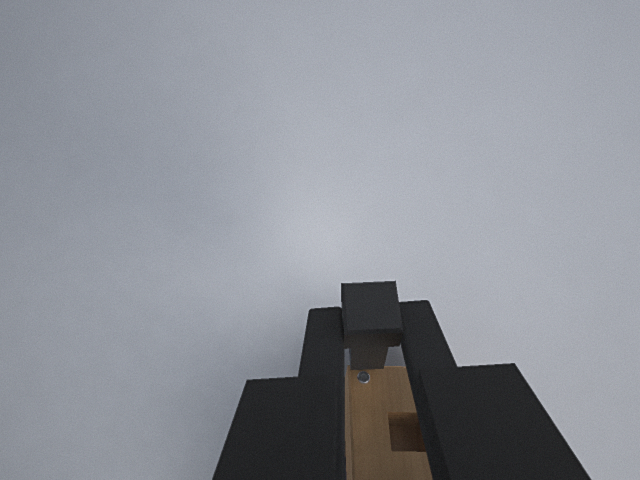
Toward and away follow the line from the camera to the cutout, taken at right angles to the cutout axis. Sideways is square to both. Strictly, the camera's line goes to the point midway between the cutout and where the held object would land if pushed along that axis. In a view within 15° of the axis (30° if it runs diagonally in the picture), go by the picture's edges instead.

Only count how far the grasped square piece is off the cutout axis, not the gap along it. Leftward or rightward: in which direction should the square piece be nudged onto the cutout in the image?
Rightward
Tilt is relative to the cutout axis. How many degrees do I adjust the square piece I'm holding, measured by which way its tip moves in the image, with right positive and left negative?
-2°
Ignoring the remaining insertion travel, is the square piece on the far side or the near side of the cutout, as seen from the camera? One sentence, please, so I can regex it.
It is on the far side.
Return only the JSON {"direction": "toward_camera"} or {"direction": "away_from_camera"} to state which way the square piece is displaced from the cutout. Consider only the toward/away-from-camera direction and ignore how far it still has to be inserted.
{"direction": "away_from_camera"}
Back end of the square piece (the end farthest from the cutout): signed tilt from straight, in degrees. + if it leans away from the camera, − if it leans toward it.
-9°
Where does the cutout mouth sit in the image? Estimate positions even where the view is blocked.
(408, 431)
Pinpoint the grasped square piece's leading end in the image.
(365, 353)
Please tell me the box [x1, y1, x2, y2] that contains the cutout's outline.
[387, 411, 430, 452]
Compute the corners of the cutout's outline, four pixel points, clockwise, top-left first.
(387, 411), (423, 412), (430, 452), (391, 451)
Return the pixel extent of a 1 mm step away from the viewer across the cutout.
2.9
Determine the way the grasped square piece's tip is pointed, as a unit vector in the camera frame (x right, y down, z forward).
[0.05, 0.57, 0.82]
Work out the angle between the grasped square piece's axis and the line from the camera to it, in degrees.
20°
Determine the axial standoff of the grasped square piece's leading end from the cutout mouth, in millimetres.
3 mm
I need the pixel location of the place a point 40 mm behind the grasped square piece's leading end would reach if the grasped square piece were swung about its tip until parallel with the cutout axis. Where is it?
(382, 292)
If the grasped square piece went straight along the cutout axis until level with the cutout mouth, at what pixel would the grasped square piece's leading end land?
(364, 358)
